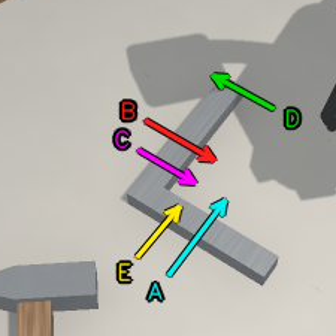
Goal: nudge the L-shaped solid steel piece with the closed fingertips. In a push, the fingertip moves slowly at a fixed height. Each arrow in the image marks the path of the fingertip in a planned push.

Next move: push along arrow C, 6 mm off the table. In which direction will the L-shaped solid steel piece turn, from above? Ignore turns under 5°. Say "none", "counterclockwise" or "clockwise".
none
